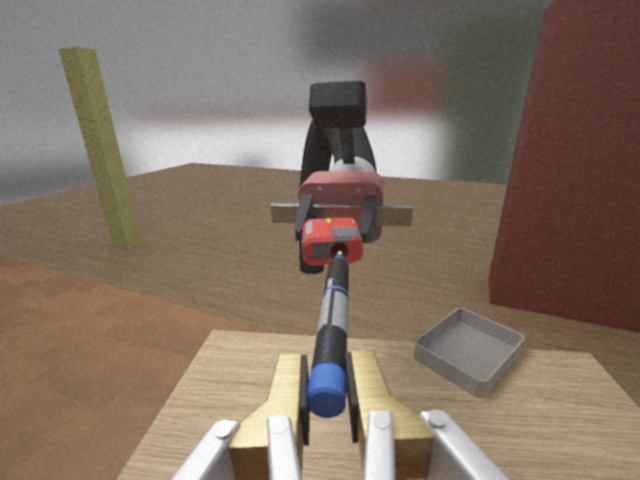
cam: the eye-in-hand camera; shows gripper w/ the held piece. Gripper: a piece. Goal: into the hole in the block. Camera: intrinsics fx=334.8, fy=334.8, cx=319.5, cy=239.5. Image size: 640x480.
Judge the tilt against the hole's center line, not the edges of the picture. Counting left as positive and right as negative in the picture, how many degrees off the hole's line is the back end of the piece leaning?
6°
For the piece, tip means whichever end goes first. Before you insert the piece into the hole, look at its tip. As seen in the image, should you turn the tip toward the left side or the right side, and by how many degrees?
The left side, 6 degrees
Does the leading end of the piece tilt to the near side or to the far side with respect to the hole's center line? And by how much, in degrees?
5 degrees to the far side
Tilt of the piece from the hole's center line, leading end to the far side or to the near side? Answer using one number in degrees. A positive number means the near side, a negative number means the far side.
-5
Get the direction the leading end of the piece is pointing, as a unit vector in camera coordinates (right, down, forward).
[0.09, -0.34, 0.94]
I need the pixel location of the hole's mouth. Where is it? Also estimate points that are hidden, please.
(339, 251)
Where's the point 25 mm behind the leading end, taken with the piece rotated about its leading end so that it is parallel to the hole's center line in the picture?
(343, 271)
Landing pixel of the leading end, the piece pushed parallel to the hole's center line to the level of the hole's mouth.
(338, 245)
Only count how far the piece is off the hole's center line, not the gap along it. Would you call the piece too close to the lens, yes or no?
Yes
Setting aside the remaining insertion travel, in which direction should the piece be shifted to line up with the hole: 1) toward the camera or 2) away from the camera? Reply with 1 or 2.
2
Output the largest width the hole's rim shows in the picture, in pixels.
19
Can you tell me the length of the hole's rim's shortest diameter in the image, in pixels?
17
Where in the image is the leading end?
(339, 252)
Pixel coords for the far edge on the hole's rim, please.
(340, 259)
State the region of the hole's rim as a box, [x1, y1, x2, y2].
[329, 242, 348, 259]
